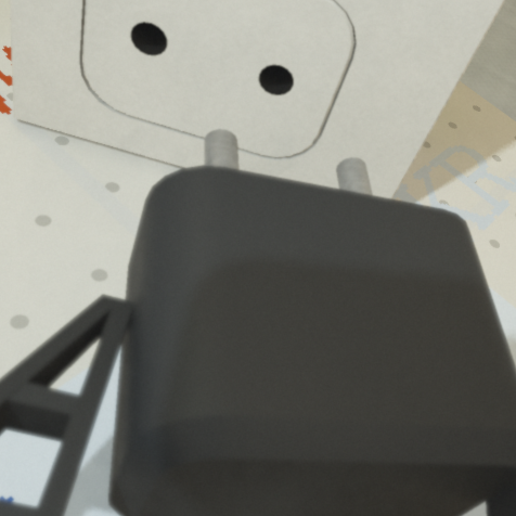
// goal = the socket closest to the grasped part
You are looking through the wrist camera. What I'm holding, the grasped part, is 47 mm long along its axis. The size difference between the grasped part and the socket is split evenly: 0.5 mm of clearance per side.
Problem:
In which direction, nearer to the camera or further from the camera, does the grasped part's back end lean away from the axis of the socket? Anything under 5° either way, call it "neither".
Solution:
neither

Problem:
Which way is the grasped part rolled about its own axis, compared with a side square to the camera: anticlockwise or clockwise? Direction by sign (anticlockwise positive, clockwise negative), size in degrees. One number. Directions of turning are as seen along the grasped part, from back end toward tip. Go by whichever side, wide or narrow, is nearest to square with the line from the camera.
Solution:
-24

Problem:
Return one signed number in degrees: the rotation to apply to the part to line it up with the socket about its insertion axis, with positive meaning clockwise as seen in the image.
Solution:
-3

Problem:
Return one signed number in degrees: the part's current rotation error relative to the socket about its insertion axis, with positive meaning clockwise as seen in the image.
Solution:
3

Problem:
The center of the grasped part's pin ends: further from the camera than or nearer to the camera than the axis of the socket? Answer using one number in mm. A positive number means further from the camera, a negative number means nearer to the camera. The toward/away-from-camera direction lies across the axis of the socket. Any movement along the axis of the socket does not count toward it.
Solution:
2.1

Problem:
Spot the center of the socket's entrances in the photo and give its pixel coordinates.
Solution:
[213, 60]

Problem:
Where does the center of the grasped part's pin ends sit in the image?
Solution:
[288, 153]

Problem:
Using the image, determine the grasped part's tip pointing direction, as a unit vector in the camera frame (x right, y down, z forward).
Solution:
[-0.12, -0.78, 0.61]

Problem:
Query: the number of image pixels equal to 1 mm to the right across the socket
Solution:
7.0

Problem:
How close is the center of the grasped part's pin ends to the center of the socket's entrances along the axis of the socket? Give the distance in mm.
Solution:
13.5 mm

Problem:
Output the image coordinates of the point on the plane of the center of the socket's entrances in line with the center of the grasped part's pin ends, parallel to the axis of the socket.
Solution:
[297, 97]

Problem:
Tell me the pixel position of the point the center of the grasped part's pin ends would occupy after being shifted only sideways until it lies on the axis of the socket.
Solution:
[195, 114]
